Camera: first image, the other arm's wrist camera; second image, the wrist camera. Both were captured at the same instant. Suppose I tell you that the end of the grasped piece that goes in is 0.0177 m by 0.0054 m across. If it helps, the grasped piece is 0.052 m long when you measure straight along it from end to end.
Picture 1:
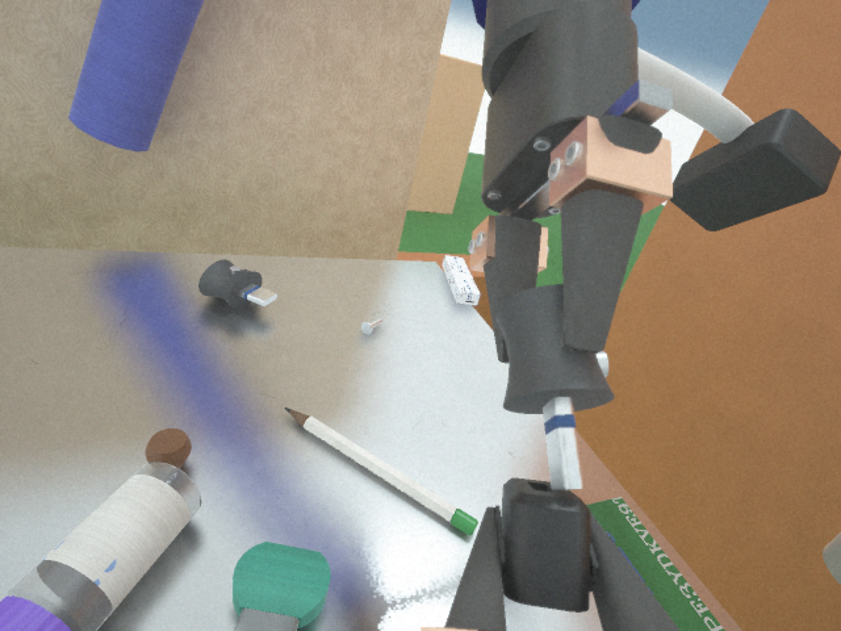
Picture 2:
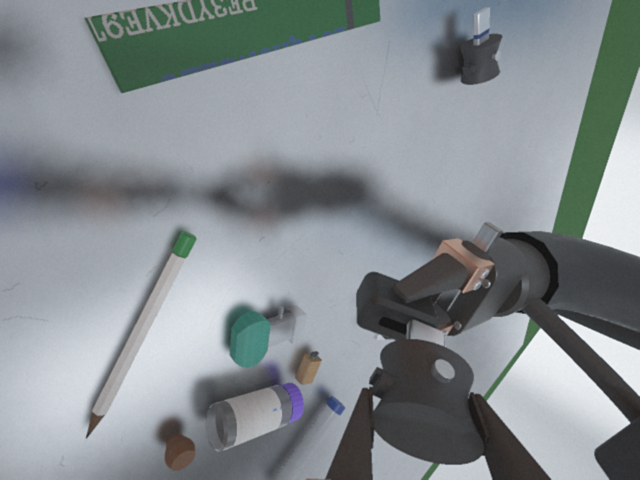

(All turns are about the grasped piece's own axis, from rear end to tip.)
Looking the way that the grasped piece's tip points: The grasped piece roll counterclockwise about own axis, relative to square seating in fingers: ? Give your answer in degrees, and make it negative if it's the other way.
-19

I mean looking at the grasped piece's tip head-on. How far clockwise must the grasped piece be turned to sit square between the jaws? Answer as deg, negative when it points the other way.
19

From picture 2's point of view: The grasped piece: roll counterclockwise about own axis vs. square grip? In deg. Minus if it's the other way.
-19

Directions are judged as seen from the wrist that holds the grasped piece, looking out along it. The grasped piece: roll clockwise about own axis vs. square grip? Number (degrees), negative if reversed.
19
